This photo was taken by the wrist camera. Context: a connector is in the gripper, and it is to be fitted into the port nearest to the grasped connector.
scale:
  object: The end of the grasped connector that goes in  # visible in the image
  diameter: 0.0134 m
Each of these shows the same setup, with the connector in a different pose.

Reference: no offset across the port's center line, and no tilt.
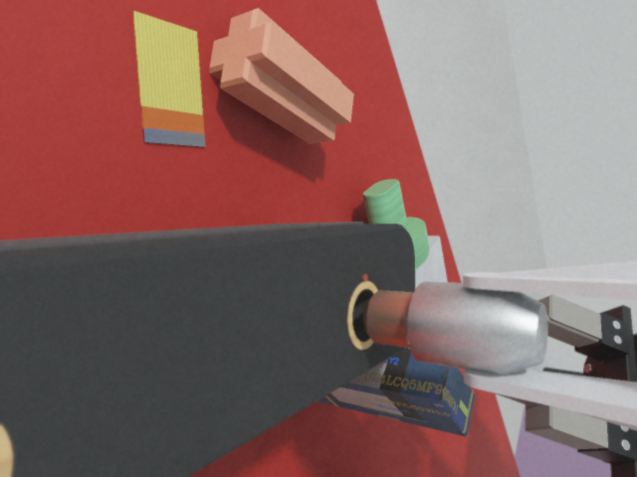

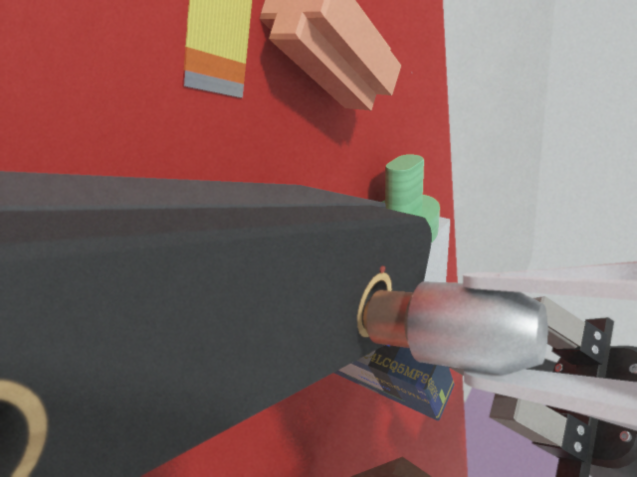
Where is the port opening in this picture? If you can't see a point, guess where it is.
(375, 304)

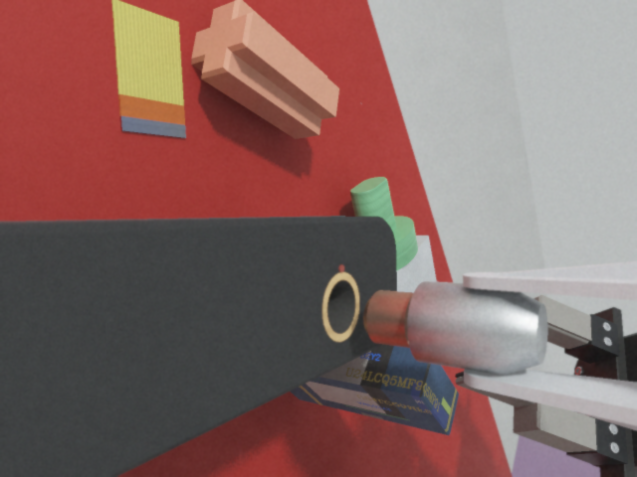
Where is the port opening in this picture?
(342, 306)

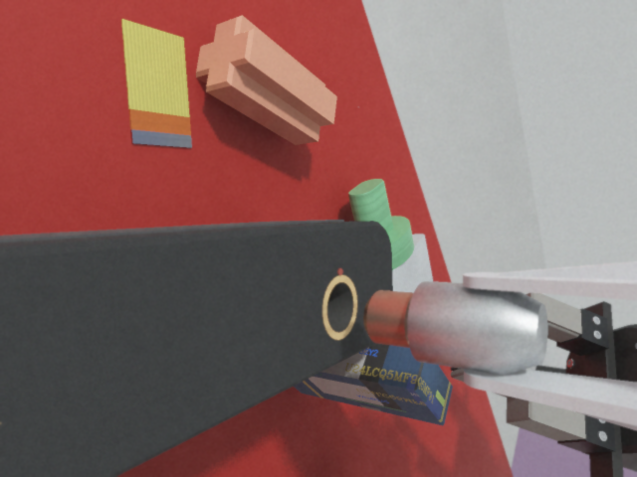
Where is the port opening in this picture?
(340, 307)
